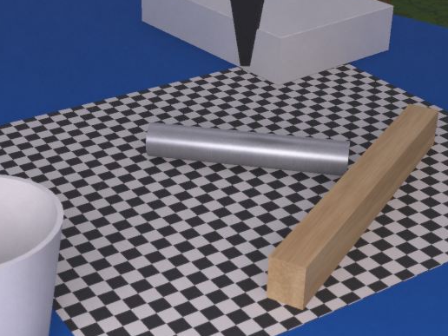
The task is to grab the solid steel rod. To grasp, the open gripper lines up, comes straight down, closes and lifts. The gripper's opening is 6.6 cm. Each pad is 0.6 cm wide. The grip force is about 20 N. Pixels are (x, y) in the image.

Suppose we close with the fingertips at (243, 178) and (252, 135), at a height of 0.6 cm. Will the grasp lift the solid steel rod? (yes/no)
yes
